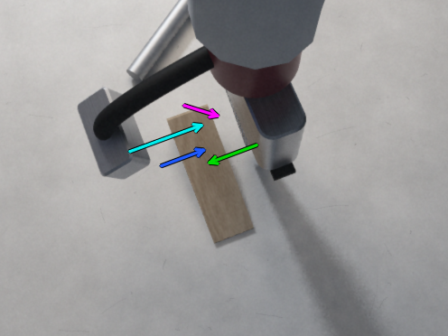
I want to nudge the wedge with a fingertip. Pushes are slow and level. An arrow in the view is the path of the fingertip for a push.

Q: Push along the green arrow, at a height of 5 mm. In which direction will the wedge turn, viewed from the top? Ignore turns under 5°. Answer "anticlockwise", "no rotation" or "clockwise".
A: no rotation
